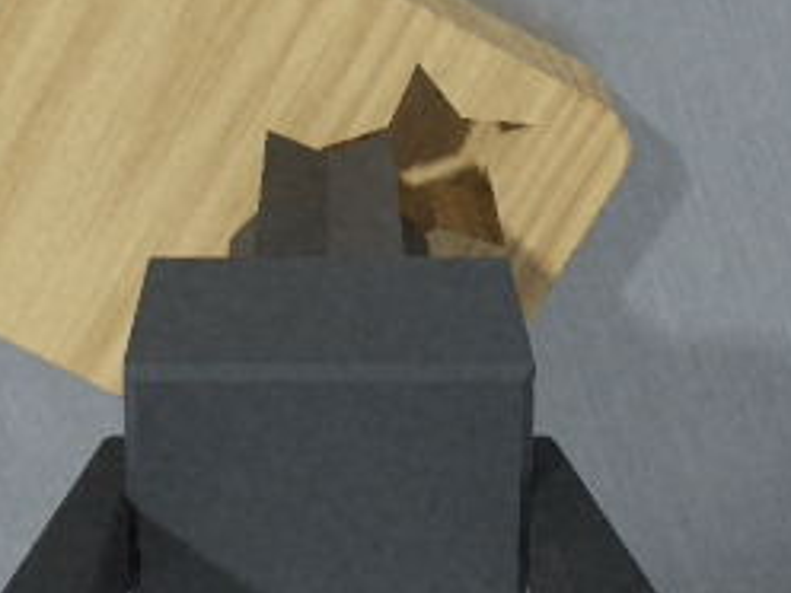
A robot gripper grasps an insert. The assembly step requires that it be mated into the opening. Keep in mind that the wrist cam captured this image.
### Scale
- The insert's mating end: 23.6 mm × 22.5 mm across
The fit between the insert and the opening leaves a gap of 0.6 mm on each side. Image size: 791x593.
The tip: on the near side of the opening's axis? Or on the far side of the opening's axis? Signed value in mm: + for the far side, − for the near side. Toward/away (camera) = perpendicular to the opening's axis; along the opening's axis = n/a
3.1

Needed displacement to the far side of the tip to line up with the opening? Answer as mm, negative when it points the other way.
-3.1

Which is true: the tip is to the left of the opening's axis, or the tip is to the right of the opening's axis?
left

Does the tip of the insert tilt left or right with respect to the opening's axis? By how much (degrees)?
0 deg
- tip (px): [328, 208]
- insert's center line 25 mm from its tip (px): [328, 307]
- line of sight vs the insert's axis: 24 deg
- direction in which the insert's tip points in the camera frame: [0.00, -0.23, 0.97]
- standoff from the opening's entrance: 2.2 mm
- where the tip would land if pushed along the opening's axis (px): [328, 201]
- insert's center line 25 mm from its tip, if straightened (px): [328, 307]
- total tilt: 0 deg
